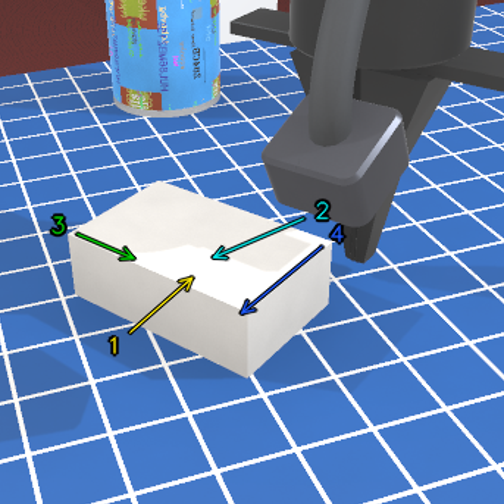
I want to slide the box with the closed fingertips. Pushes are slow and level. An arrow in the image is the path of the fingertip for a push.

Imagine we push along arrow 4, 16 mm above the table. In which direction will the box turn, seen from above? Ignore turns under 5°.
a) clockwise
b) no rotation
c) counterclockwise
a
